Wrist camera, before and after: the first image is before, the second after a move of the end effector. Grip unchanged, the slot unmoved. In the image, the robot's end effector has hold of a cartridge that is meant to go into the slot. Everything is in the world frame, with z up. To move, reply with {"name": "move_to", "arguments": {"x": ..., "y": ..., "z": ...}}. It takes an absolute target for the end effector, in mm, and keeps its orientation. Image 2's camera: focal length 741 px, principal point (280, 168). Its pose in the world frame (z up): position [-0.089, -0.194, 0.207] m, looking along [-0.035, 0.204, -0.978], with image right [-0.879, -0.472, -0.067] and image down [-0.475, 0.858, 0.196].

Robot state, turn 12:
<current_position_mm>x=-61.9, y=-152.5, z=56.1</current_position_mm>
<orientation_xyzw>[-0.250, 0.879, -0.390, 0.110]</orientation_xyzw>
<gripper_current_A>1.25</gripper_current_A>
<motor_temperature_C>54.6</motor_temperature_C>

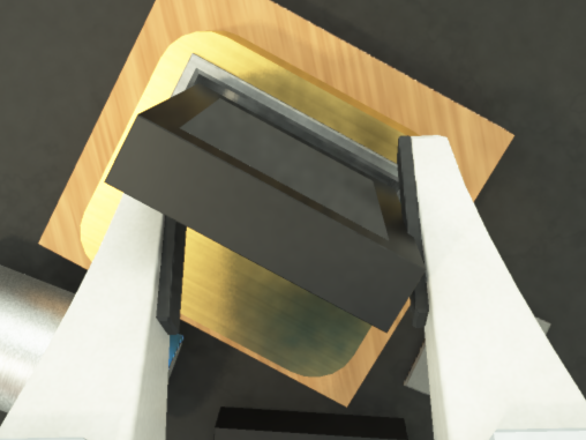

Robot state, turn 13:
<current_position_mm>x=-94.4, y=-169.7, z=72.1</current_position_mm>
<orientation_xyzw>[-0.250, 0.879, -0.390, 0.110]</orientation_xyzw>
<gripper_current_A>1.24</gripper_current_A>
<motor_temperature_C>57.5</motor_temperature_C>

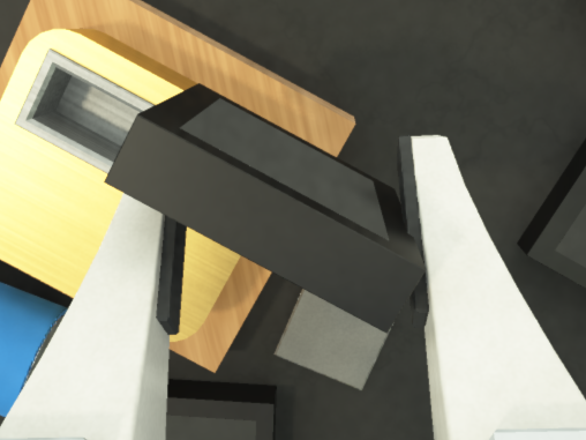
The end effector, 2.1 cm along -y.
{"name": "move_to", "arguments": {"x": -94.4, "y": -190.7, "z": 72.1}}

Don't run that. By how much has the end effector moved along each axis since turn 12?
x=-32.5, y=-17.2, z=16.0
